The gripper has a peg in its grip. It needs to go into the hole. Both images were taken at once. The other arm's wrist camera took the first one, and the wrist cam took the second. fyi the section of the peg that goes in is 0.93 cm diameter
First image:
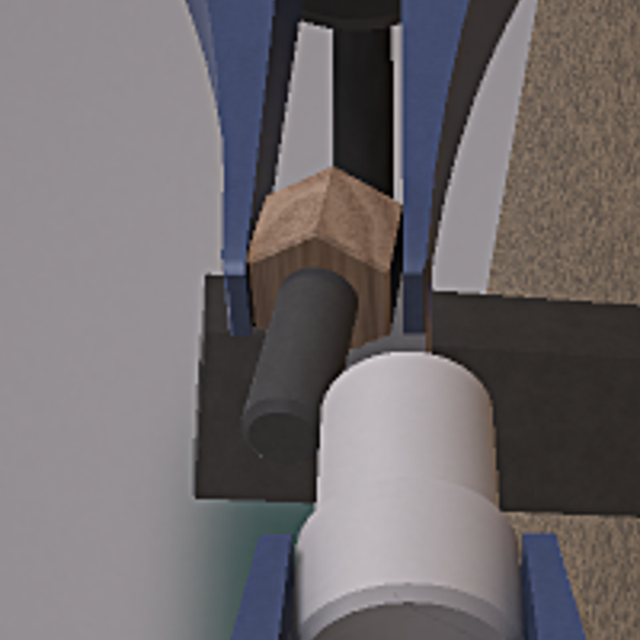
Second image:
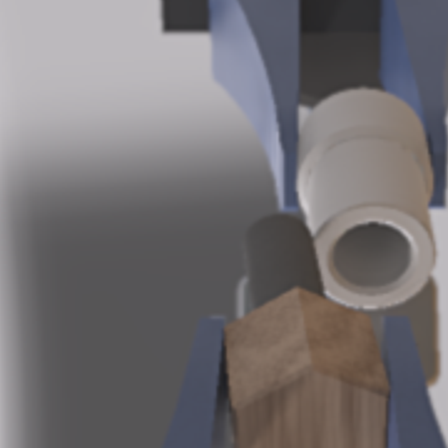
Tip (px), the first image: (283, 438)
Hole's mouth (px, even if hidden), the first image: (407, 415)
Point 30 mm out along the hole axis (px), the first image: (406, 243)
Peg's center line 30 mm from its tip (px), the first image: (327, 265)
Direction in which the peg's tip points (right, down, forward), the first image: [-0.11, 0.68, -0.72]
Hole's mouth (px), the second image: (372, 258)
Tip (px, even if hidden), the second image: (277, 239)
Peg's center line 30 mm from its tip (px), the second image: (304, 390)
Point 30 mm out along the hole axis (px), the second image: (387, 411)
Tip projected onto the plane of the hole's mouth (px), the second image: (277, 237)
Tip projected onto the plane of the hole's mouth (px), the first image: (283, 442)

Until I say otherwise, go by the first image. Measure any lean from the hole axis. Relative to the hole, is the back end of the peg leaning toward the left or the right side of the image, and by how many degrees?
Toward the right side, 7 degrees

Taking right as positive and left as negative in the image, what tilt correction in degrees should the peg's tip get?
7°

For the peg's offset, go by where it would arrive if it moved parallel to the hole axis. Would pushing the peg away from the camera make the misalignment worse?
Yes

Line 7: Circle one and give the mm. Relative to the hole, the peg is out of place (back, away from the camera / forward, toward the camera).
Back, away from the camera, 4.4 mm

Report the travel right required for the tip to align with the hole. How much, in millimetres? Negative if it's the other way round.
12.4

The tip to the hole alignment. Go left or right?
Right

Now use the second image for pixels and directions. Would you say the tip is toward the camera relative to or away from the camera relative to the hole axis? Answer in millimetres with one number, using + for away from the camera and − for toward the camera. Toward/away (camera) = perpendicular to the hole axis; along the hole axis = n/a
-4.0
